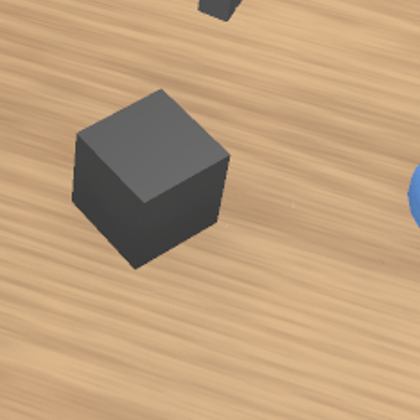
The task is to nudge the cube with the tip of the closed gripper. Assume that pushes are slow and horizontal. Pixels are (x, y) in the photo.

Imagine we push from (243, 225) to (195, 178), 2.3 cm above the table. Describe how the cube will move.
It slides, and turns counterclockwise by about 20° (seen from above).
